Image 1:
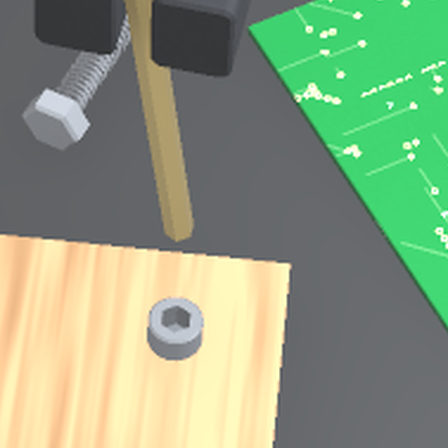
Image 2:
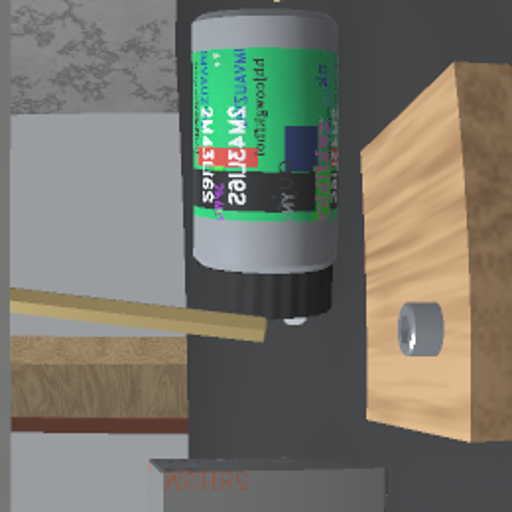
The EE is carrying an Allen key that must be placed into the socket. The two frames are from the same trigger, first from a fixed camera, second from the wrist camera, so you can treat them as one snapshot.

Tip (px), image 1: [179, 230]
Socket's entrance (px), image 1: [175, 318]
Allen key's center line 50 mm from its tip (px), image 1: [143, 12]
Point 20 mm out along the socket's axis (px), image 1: [179, 244]
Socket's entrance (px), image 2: [404, 329]
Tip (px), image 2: [264, 329]
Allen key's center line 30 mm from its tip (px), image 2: [71, 307]
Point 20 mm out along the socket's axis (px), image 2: [281, 330]
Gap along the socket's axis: 22.7 mm
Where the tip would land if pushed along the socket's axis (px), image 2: [405, 328]
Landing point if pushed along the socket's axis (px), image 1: [175, 315]
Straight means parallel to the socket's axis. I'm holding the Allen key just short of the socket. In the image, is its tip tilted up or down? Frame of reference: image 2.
Down
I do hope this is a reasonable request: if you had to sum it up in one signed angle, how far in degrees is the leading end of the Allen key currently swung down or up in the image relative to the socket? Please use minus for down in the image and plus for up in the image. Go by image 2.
-7°
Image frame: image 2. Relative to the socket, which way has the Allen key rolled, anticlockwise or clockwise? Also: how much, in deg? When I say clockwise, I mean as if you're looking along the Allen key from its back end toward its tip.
Clockwise, 7 degrees
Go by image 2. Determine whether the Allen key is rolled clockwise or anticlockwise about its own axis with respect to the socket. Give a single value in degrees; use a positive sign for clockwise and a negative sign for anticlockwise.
7
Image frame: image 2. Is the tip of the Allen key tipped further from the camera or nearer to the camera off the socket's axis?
Nearer
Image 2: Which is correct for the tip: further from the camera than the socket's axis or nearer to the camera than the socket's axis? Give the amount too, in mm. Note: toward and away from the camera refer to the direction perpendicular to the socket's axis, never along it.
Nearer, 0.6 mm
